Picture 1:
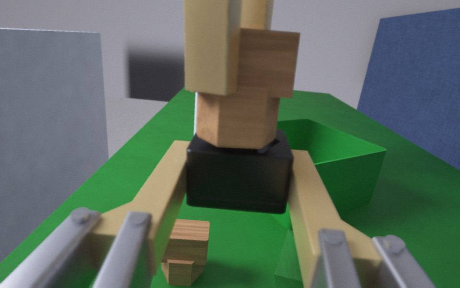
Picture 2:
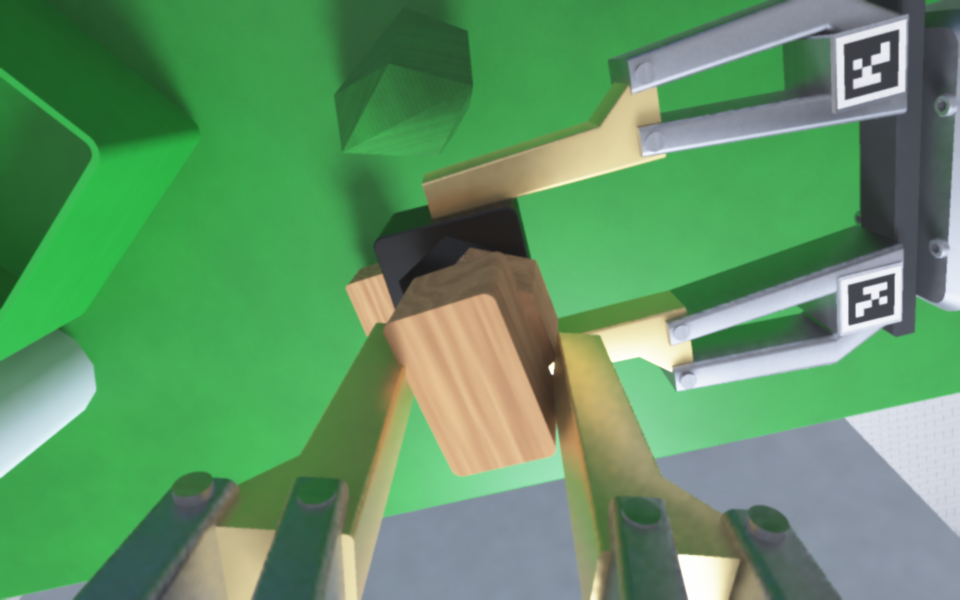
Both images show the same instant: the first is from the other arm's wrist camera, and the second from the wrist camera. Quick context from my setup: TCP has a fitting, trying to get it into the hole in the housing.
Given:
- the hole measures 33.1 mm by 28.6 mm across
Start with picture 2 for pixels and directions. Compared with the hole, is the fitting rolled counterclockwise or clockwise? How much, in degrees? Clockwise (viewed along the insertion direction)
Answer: Counterclockwise, 7°
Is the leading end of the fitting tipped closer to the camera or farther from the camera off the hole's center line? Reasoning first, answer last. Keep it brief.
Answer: If it were straight, the fitting would be seen about 24° from end-on
It's seen about 26° from end-on
Its tail end leans 26 - 24 = 2° farther from the camera, so its leading end points closer to the camera
So: Closer
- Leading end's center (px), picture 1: (236, 138)
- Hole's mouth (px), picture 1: (241, 138)
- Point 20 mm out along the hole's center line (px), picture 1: (244, 90)
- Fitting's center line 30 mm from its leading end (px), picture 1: (242, 58)
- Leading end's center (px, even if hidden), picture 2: (494, 303)
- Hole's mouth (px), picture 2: (463, 298)
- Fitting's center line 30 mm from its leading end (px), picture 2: (478, 367)
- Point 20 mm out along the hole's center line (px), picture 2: (458, 335)
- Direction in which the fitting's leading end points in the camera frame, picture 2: [0.13, -0.41, 0.90]
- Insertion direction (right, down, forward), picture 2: [0.04, -0.39, 0.92]
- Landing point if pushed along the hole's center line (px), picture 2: (494, 299)
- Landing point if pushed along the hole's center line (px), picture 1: (235, 144)
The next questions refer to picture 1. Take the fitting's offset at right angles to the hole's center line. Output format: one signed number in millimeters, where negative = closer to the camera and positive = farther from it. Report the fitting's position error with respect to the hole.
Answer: -7.3
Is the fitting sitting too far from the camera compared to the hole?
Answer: No
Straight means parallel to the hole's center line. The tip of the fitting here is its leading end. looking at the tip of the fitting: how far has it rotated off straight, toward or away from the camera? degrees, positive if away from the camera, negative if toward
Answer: -5°
